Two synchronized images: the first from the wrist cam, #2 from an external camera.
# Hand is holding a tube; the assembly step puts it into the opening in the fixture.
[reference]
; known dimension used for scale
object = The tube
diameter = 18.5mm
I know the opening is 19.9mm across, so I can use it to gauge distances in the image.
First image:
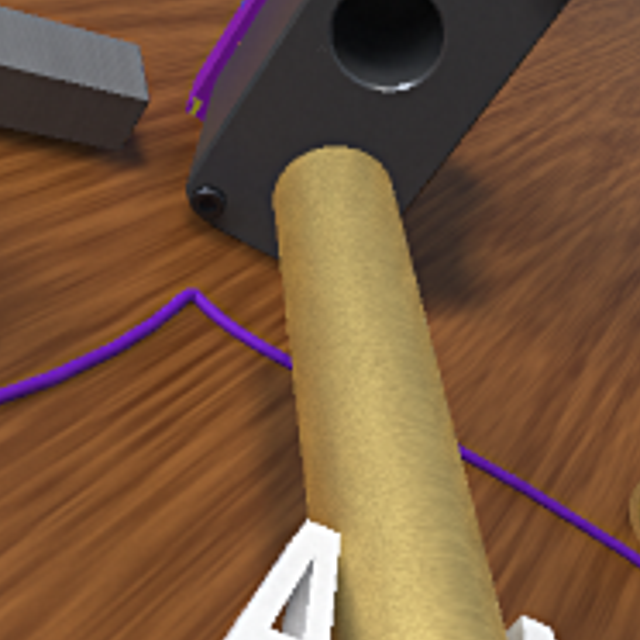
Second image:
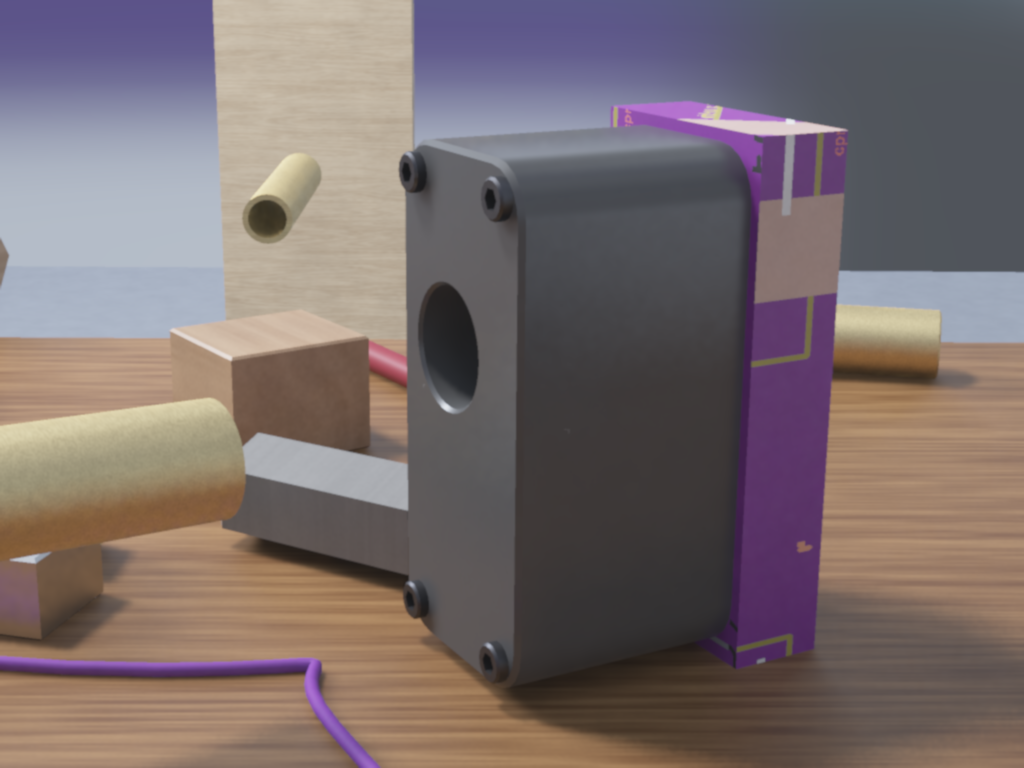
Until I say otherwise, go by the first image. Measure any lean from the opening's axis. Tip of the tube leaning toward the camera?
Yes
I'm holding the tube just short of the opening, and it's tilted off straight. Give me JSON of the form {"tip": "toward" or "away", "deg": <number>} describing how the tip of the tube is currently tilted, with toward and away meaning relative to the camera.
{"tip": "toward", "deg": 1.6}
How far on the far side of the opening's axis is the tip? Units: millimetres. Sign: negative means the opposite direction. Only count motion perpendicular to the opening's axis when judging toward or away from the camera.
10.5
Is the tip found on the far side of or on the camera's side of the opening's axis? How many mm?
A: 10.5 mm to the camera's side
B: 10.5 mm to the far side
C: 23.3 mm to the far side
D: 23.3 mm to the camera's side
B
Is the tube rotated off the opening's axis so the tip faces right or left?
Left
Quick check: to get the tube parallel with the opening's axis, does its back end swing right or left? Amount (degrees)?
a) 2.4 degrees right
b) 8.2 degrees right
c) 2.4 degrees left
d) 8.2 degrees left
d
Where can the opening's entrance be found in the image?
[387, 36]
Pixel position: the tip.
[333, 198]
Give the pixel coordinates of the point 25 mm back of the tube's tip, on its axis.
[351, 297]
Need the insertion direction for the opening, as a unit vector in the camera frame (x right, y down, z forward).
[-0.05, -0.58, 0.81]
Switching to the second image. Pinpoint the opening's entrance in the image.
[447, 347]
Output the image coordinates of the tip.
[215, 459]
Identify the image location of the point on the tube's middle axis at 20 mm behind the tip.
[89, 479]
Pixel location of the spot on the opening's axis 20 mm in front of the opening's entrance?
[330, 363]
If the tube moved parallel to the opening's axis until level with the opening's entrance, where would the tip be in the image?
[443, 423]
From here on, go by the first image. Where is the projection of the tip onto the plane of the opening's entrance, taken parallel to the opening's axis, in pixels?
[343, 88]
